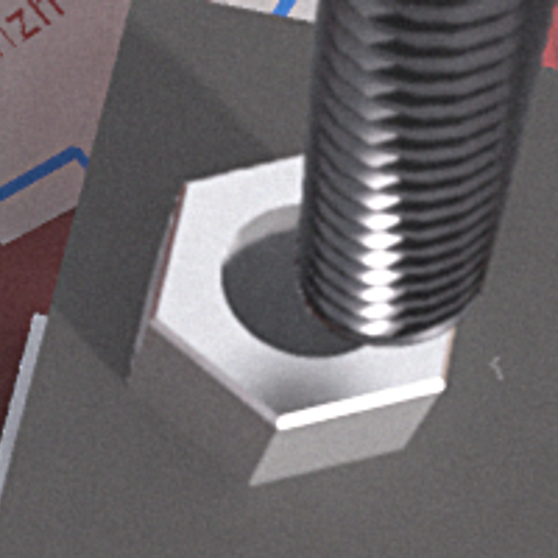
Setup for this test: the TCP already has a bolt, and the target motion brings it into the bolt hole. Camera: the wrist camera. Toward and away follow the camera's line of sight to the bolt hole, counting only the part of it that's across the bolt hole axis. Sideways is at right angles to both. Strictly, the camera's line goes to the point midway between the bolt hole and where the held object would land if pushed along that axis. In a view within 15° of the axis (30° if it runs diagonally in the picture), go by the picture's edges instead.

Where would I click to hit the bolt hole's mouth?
[311, 279]
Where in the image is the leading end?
[389, 273]
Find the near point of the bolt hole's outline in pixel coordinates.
[274, 349]
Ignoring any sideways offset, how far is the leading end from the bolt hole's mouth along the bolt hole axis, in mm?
8.5 mm
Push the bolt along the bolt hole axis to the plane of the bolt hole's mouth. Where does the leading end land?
[346, 351]
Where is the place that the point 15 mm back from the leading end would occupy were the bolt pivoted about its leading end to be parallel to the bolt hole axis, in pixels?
[483, 102]
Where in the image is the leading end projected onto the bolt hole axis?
[350, 197]
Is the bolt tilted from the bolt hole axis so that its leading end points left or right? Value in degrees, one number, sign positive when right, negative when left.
11
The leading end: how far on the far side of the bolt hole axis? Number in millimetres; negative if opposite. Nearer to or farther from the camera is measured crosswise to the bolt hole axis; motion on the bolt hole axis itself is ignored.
-3.5
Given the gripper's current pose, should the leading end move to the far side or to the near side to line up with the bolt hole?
far side
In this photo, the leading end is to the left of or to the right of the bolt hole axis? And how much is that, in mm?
3.7 mm right
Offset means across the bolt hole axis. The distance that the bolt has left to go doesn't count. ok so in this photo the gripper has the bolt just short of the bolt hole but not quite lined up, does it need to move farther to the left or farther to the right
farther to the left
